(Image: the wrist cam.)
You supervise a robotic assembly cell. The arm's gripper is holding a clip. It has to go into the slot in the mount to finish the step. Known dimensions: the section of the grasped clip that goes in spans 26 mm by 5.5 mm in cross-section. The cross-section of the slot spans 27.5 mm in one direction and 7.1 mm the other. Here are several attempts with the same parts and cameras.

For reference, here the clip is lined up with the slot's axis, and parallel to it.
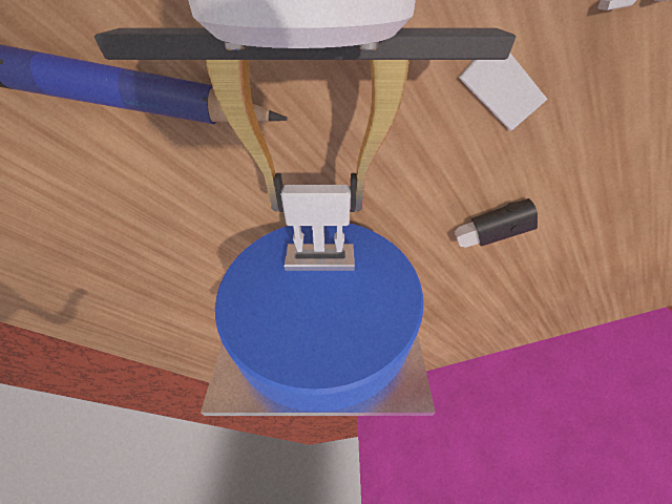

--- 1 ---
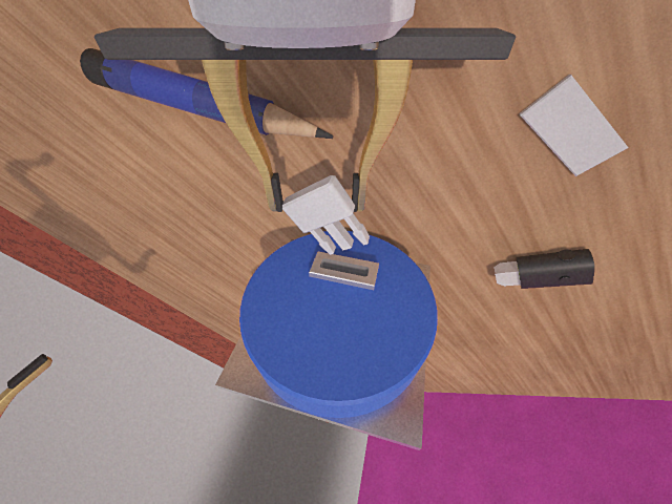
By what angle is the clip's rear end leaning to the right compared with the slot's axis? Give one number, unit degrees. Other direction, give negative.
-33
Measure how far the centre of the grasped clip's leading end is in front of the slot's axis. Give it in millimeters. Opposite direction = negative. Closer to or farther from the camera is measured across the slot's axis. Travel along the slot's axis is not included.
0.2
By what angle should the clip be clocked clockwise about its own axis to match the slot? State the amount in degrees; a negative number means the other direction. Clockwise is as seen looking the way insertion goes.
1

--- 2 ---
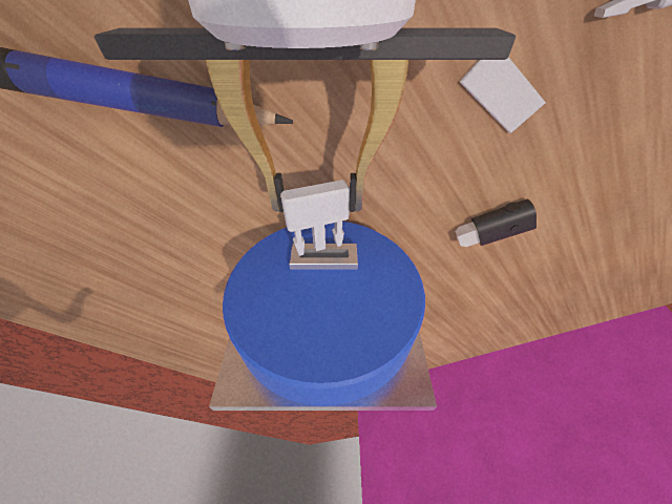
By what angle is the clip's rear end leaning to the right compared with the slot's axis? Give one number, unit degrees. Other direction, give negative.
0
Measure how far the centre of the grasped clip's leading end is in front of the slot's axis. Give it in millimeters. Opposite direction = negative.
1.8
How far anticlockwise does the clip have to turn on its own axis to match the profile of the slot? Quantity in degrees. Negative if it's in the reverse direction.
-18

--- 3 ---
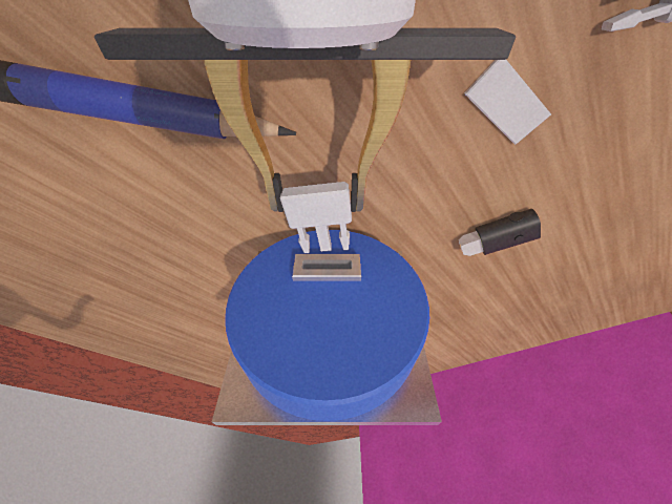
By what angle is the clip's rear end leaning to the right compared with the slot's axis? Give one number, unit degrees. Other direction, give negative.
-7
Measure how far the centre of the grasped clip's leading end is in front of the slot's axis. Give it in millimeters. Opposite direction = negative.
-2.5
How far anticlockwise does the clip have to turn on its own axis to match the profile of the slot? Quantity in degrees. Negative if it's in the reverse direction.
0

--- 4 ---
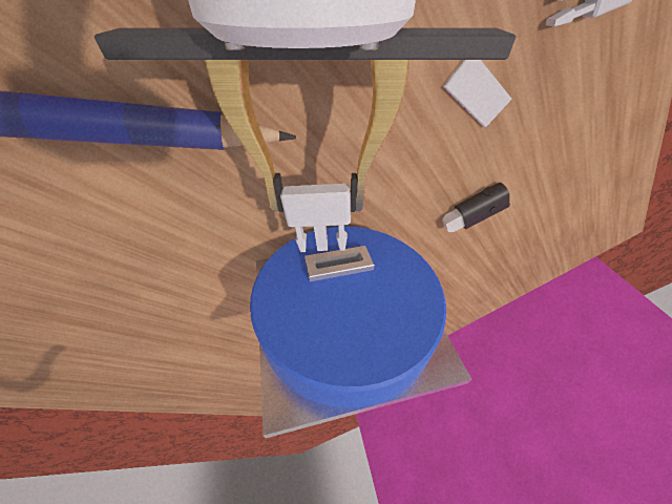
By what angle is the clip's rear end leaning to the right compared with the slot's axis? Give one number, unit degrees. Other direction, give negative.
-3
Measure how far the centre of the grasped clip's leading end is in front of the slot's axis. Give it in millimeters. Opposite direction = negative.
2.1
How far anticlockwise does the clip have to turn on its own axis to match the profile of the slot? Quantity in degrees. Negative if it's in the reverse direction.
13

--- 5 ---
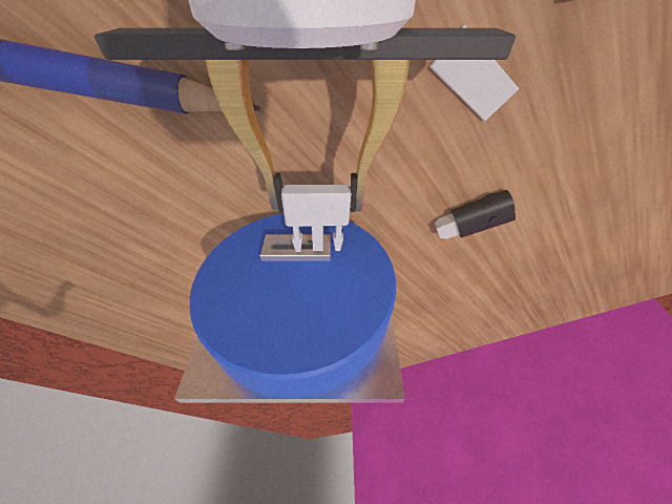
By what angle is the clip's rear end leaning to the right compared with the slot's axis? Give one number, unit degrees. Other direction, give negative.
2
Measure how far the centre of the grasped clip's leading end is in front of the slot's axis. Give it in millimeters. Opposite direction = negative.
6.1
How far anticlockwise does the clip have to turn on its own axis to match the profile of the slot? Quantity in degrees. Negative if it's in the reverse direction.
-3
